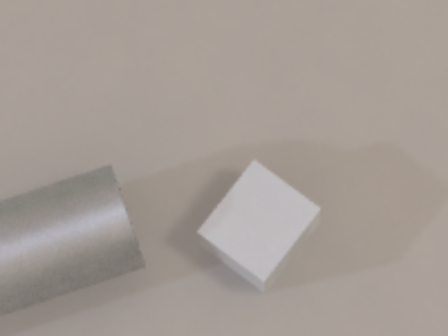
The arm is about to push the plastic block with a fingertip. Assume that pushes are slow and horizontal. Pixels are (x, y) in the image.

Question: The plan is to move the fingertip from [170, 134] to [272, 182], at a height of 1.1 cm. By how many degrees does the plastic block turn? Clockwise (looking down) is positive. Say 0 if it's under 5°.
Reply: 37
